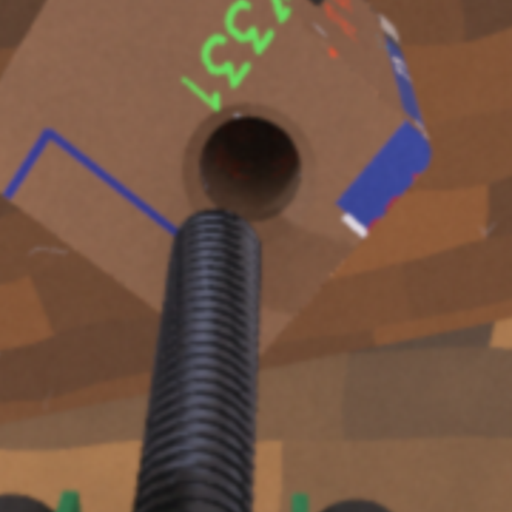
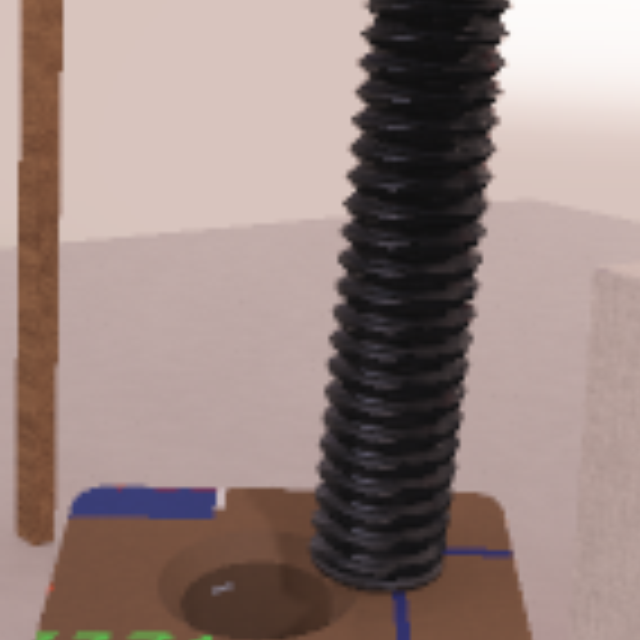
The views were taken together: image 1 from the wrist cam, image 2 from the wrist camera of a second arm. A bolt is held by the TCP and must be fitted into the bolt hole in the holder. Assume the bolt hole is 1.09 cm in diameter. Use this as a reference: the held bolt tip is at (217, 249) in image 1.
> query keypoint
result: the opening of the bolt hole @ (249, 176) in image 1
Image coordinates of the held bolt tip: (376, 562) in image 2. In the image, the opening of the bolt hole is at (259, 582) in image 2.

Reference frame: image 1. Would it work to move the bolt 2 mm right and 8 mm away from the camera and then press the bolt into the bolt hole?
Not yet. That move goes the wrong way. Swing the bolt's rear end 5 degrees toward the camera, pivoting on its tip. Move the bolt 2 mm right and 8 mm toward the camera. Then slide it straight in.
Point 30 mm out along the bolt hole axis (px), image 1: (236, 295)
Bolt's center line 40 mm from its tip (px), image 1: (196, 480)
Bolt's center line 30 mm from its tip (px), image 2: (421, 160)
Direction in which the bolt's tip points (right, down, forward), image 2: [-0.10, 0.96, 0.25]
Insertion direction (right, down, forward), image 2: [-0.03, 0.95, 0.32]
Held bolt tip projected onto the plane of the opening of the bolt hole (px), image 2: (375, 569)
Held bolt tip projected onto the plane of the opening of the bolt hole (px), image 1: (217, 247)

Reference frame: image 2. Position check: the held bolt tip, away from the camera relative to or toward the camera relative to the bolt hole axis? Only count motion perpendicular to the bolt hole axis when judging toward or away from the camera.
Away
